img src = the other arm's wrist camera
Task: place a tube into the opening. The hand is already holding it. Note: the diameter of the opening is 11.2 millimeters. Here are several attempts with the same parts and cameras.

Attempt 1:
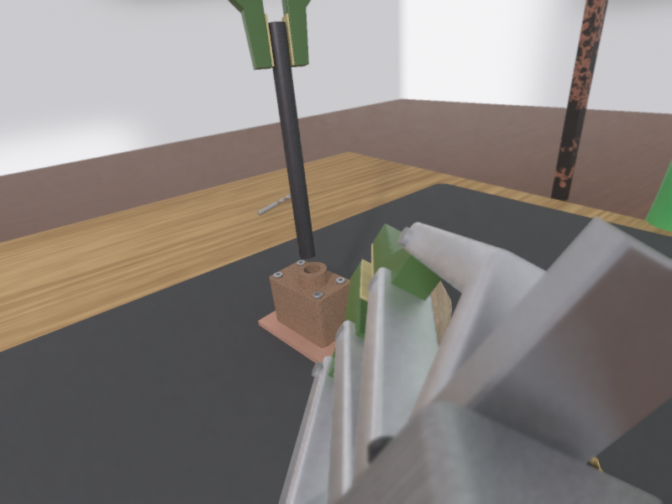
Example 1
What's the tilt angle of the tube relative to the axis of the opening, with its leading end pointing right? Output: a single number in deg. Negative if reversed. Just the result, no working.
0

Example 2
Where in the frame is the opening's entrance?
(312, 269)

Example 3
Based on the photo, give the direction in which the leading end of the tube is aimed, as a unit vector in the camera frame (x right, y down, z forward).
[0.10, 0.93, 0.34]

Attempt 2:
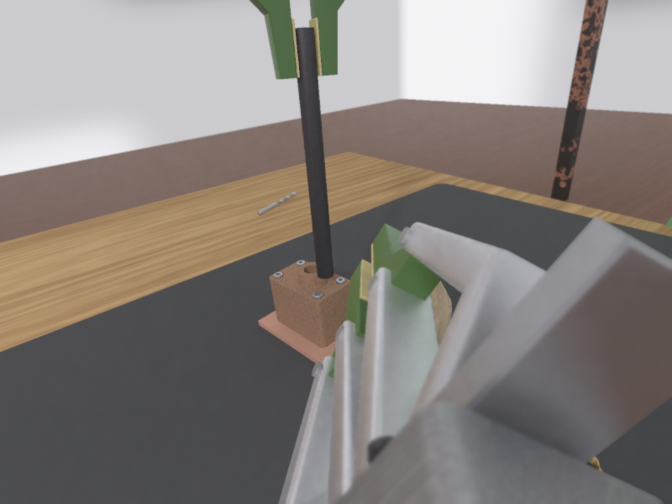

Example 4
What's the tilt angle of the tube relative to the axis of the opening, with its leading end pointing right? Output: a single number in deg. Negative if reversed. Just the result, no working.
-1

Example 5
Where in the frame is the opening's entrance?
(312, 269)

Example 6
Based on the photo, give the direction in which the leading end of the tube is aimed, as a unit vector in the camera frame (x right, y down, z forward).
[0.07, 0.90, 0.43]

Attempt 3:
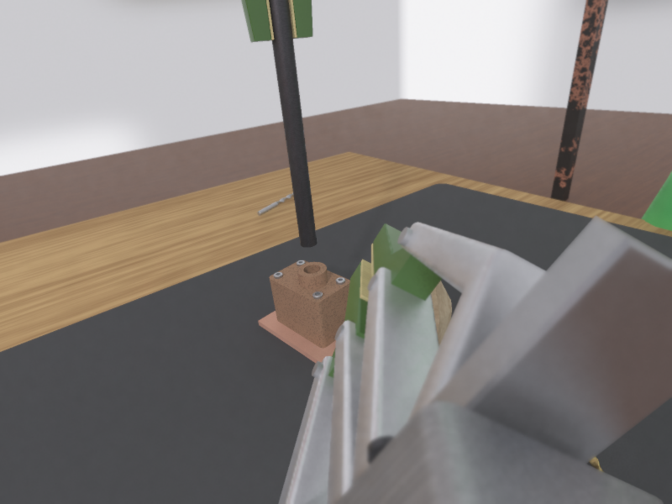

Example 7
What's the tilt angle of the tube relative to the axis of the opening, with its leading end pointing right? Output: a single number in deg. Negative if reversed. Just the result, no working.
0

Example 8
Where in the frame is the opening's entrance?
(312, 269)

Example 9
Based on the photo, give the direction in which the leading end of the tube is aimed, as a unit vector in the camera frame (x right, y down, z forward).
[0.08, 0.88, 0.46]

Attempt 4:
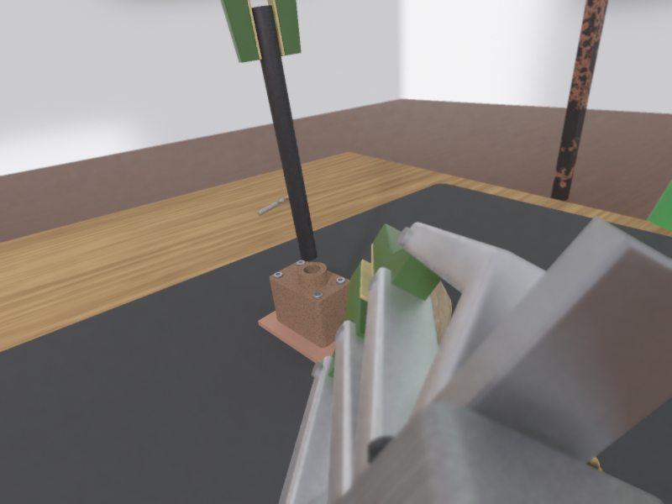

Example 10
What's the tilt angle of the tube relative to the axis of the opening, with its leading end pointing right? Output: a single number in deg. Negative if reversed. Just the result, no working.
3

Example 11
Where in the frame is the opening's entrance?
(312, 269)

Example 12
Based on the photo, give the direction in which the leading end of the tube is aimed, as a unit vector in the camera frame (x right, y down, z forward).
[0.14, 0.87, 0.48]

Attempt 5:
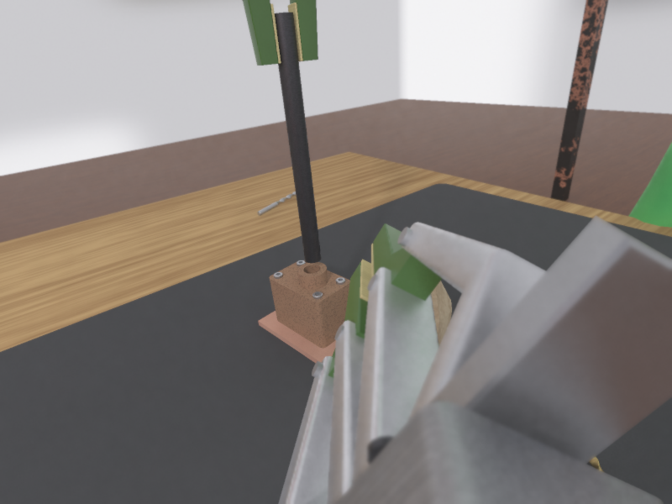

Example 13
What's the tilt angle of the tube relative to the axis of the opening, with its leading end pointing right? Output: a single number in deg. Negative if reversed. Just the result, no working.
0

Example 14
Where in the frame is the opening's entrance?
(312, 269)

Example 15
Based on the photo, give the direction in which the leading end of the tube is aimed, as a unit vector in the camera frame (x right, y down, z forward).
[0.08, 0.88, 0.46]

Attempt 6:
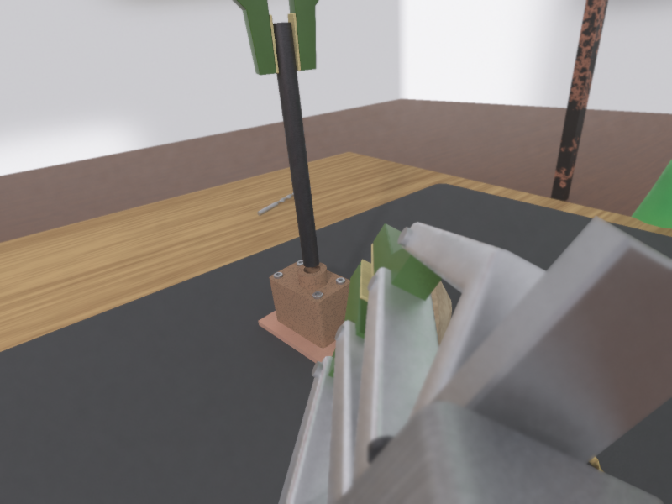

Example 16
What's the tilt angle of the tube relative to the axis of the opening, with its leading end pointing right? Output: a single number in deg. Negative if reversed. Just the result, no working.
0

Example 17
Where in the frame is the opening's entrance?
(312, 269)

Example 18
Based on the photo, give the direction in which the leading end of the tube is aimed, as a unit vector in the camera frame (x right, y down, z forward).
[0.08, 0.88, 0.46]

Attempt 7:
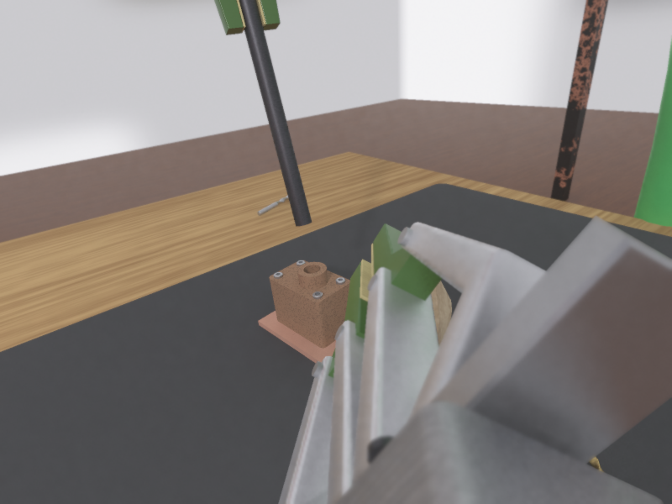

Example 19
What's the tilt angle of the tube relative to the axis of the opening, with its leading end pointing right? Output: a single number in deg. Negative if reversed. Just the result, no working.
7

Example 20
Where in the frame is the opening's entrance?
(312, 269)

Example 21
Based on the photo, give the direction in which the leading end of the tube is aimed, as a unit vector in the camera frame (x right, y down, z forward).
[0.23, 0.94, 0.25]

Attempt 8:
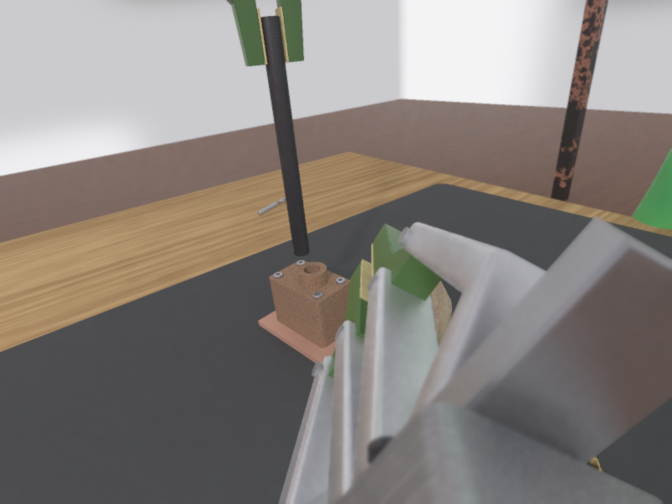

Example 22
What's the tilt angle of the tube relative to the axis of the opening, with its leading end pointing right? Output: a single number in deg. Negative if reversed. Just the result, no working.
0

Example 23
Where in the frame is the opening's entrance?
(312, 269)

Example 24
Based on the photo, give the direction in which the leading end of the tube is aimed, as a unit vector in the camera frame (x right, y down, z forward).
[0.08, 0.88, 0.46]
